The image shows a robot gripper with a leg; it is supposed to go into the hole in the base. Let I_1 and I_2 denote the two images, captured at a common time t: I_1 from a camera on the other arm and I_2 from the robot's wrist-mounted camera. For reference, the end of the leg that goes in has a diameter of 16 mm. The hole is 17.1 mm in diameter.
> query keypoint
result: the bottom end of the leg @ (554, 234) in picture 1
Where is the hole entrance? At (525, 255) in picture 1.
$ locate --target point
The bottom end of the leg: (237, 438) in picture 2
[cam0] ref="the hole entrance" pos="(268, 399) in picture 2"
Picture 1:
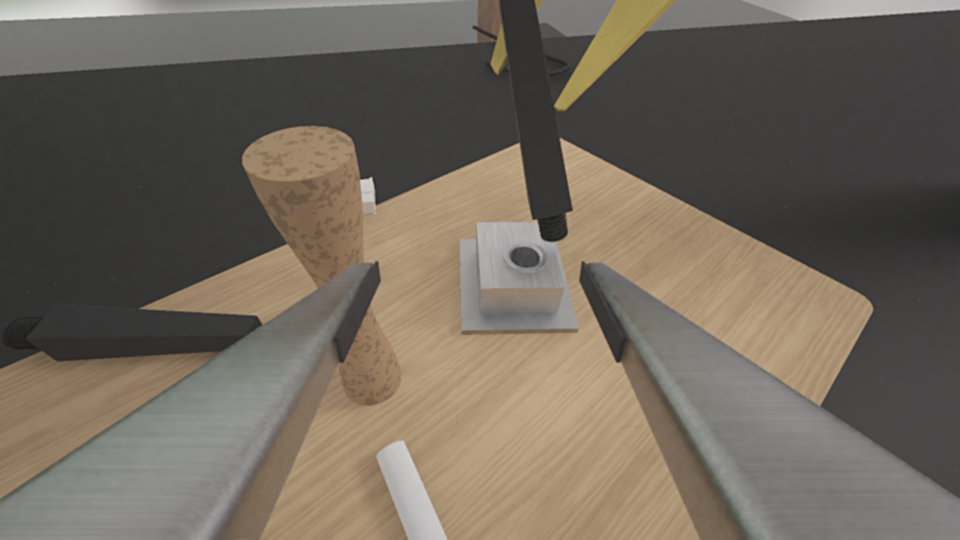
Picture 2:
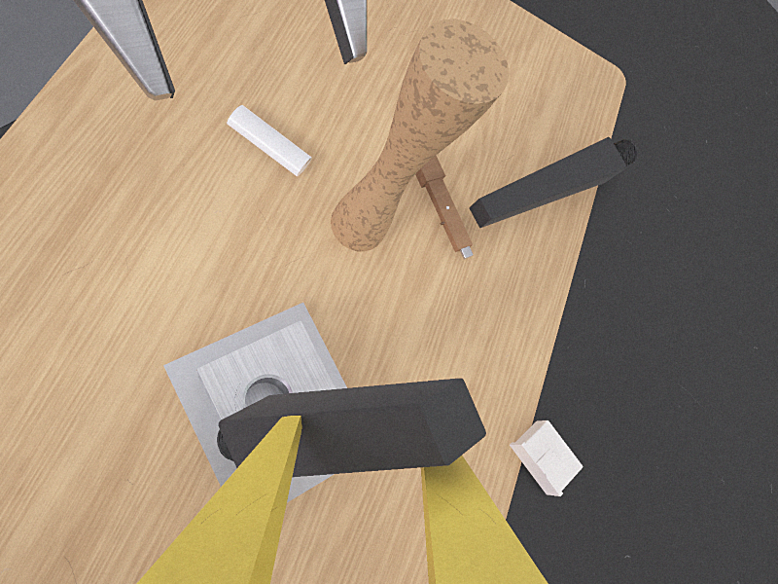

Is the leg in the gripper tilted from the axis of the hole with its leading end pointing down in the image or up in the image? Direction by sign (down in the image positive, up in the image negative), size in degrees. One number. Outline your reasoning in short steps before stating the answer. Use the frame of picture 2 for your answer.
Leading end at (237, 438)
50 mm back along its center line: (301, 432)
If it were straight, that would be at (246, 434)
The difference has a component of 1.9 px up in the image
At about 3.71 px/mm, that's 1.9 / 3.71 = 0.5 mm
Its back end leans asin(0.5 / 50) = 1° that way, so its leading end points down in the image
So: 1
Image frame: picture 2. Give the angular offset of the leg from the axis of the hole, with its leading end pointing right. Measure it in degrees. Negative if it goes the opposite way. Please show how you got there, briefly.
Leading end at (237, 438)
50 mm back along its center line: (301, 432)
If it were straight, that would be at (246, 434)
The difference has a component of 56.1 px right
At about 3.64 px/mm, that's 56.1 / 3.64 = 15.4 mm
Its back end leans asin(15.4 / 50) = 18° that way, so its leading end points left
So: -18
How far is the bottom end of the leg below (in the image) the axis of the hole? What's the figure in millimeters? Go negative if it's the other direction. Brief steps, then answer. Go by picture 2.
Leading end at (237, 438), hole at (268, 399)
Gap along the axis ≈ 8.6 mm
Pushed straight in, it lands at (236, 438)
Its miss has a component of 39.9 px down in the image
Scale that way ≈ 2.72 px/mm
Offset = 39.9 / 2.72 = 14.7 mm
So: 14.7
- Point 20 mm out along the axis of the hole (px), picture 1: (529, 227)
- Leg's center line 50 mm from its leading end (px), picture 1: (540, 150)
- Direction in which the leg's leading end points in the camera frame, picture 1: [0.25, 0.76, 0.61]
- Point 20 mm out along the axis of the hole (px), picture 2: (273, 394)
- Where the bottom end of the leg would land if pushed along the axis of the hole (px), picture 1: (551, 245)
